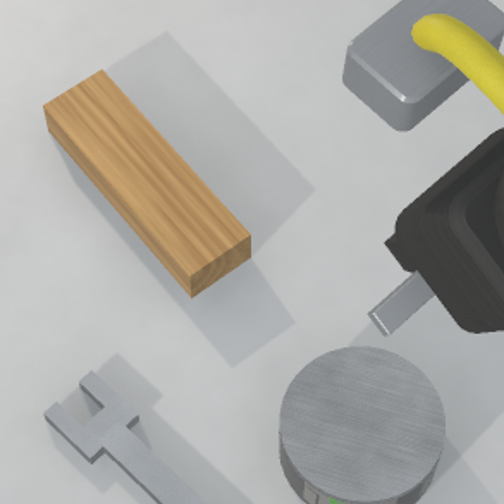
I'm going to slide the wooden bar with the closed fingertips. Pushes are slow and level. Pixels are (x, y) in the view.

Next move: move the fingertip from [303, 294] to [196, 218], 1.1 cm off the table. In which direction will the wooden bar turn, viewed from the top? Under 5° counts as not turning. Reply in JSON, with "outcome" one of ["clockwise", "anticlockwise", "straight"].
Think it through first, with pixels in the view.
In the view, it goes mostly left.
The center of mass is at [145, 180].
The push's line passes through the center of mass.
Pushing left, through the center of mass, slides it with almost no turn.
Answer: {"outcome": "straight"}
